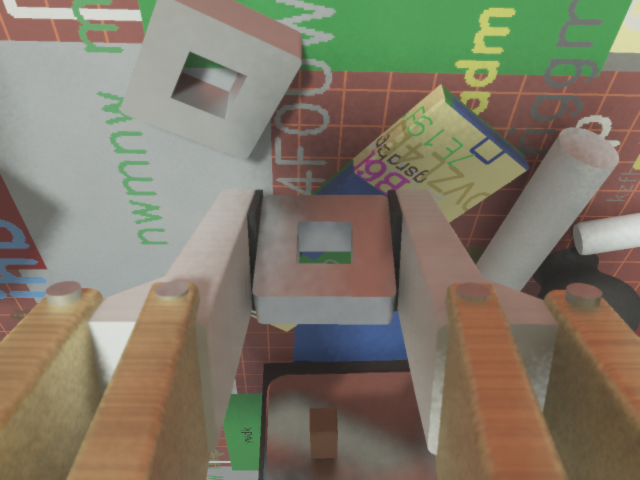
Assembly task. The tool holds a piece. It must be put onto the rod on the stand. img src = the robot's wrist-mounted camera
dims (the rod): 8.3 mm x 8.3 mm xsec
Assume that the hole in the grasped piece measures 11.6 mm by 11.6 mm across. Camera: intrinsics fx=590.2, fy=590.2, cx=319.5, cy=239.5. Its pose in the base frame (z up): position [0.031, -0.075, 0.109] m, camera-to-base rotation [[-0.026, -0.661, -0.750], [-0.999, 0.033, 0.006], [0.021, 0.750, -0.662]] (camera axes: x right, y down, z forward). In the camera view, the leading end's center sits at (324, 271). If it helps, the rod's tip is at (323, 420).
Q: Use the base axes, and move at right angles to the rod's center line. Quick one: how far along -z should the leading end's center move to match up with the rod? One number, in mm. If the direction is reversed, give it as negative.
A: -4.5
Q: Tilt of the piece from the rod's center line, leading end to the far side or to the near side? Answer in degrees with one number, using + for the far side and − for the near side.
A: 0
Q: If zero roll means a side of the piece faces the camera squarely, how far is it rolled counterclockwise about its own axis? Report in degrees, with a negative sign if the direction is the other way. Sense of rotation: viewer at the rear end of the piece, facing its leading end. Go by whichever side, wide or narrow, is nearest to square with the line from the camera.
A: -1
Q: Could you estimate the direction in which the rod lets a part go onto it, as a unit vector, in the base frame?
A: [-1.00, 0.02, 0.00]
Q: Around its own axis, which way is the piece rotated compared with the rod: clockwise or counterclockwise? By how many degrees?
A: 2° clockwise
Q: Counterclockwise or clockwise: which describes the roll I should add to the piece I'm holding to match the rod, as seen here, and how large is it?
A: Counterclockwise, 2°.
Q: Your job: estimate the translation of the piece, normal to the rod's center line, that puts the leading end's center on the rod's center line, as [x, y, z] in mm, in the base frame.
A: [0.0, 0.9, 4.5]
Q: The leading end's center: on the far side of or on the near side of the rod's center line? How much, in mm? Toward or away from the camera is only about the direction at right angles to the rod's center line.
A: 4.5 mm to the far side
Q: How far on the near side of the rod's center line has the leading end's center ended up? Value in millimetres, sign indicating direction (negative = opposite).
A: -4.5
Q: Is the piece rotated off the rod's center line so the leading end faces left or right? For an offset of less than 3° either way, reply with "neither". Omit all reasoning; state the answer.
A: neither
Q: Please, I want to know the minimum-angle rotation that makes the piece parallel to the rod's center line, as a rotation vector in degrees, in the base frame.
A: [0, 0, 0]
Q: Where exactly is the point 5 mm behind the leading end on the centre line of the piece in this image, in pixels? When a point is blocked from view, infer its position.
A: (324, 256)
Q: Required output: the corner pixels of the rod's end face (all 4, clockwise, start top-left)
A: (311, 409), (334, 408), (335, 431), (311, 432)
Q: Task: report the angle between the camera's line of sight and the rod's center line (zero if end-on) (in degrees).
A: 24
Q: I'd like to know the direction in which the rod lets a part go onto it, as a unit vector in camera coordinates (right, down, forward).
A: [0.01, 0.66, 0.75]
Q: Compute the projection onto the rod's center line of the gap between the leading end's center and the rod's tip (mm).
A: 65.7
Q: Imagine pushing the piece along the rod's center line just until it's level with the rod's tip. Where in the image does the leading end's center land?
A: (325, 406)
